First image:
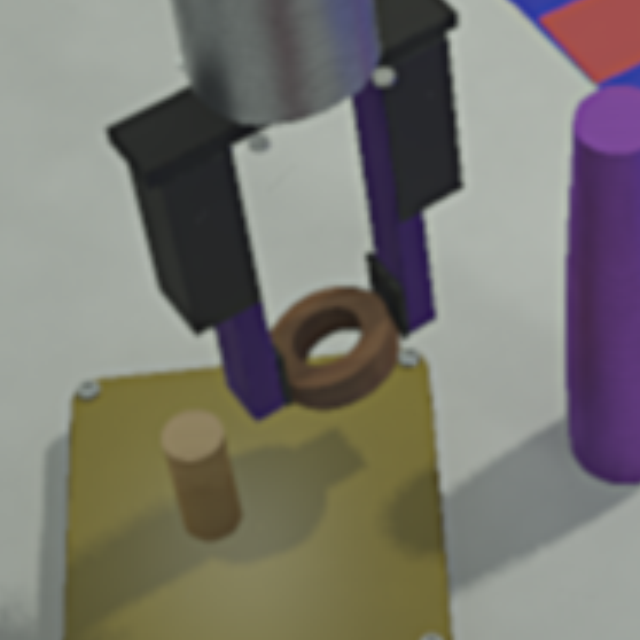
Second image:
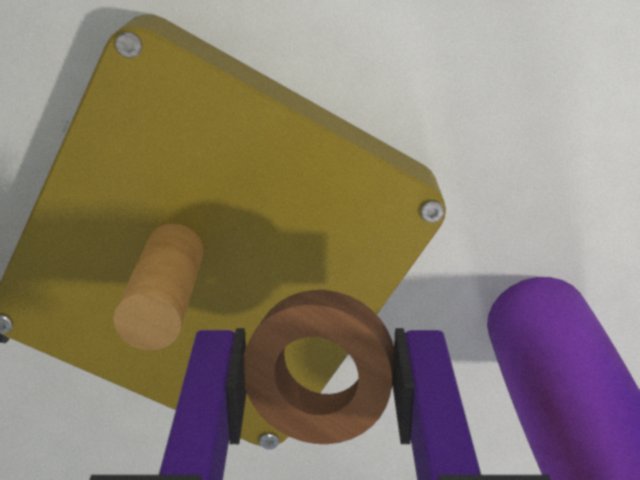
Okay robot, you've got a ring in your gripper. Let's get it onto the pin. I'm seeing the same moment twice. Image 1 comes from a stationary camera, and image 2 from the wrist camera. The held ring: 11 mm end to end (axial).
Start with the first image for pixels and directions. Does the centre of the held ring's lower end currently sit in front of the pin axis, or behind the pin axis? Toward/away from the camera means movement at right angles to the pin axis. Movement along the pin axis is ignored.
Behind

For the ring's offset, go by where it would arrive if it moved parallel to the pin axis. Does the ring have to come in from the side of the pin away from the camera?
Yes

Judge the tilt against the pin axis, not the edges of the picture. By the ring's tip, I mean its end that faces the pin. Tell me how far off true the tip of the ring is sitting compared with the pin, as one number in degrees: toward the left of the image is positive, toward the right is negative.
-13.4°

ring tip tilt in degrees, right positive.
13.4

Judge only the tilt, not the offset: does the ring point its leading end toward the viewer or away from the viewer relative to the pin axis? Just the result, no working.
Toward

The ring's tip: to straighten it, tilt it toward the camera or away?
Away, by 6.1°.
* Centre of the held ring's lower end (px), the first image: x=340, y=359
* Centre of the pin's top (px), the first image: x=192, y=435
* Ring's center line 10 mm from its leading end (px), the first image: x=327, y=336
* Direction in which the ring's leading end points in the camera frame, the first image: [0.26, 0.65, 0.71]
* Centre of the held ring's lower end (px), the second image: x=323, y=357
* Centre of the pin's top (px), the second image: x=147, y=322
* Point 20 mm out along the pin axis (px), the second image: x=128, y=372
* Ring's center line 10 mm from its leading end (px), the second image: x=316, y=375
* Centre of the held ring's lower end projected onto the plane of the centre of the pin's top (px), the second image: x=323, y=344
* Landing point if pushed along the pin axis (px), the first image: x=342, y=371
